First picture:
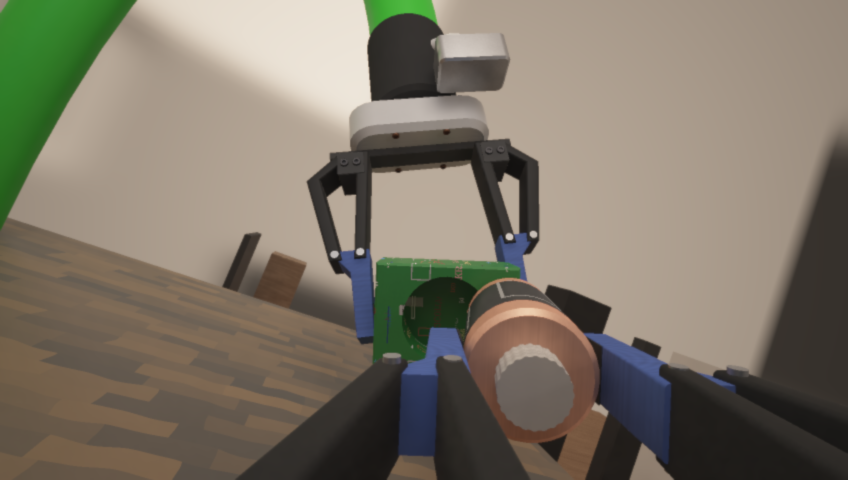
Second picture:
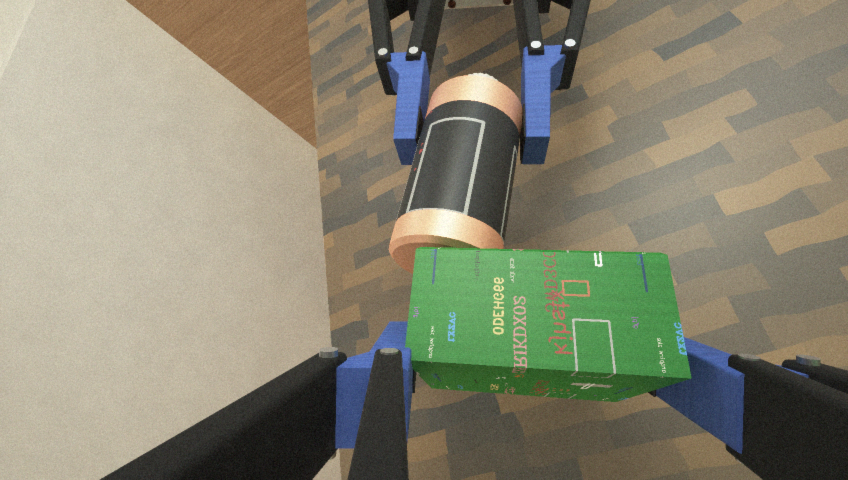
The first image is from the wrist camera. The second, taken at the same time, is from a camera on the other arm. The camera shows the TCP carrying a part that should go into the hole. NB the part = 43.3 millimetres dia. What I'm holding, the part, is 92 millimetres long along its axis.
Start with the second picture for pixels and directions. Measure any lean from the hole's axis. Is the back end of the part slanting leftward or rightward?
It slants rightward.

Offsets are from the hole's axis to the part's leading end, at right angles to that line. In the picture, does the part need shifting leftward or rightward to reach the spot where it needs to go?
It needs shifting rightward.

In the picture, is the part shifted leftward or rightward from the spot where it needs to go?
It's shifted leftward.

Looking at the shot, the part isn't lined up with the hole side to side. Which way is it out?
Left
